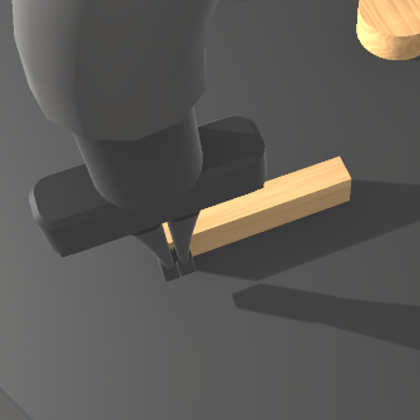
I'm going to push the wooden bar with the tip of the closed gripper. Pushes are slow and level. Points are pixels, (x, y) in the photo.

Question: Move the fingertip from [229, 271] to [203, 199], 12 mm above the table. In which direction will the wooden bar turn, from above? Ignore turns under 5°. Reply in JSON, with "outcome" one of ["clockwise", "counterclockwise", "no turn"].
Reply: {"outcome": "clockwise"}
